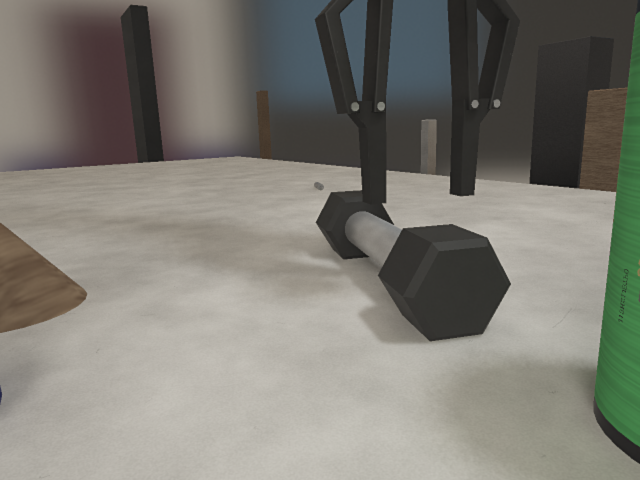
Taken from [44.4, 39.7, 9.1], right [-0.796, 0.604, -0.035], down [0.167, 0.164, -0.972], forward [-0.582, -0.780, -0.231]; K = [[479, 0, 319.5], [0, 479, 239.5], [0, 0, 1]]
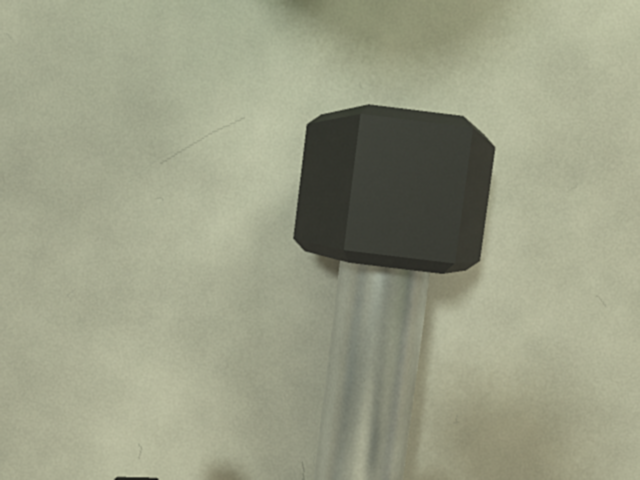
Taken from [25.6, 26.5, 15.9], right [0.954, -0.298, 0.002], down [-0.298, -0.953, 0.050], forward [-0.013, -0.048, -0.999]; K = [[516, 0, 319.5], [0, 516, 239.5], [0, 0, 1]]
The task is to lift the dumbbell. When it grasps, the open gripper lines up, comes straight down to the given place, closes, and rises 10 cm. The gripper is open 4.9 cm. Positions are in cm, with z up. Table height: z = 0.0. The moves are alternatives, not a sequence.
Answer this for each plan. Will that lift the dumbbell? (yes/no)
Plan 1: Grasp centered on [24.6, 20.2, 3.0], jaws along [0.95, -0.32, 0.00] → no
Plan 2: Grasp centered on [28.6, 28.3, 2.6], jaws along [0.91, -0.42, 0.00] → no
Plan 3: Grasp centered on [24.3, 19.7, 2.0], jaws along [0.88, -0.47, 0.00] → yes
